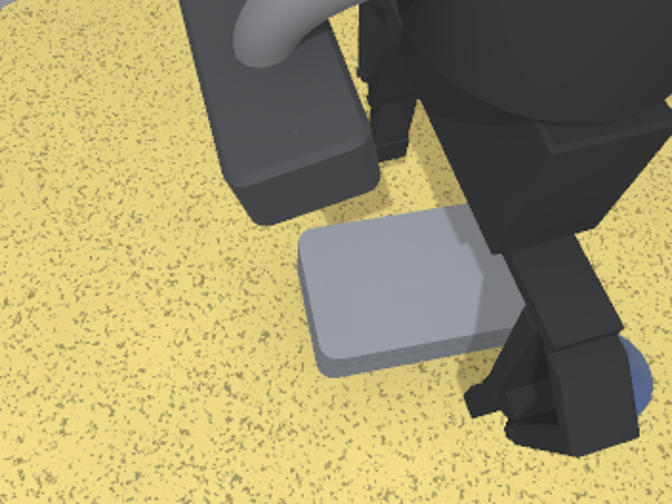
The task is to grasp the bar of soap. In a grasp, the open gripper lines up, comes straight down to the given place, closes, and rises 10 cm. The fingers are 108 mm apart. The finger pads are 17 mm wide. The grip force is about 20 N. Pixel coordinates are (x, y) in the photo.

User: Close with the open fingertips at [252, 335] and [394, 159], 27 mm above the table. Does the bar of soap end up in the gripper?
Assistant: No.
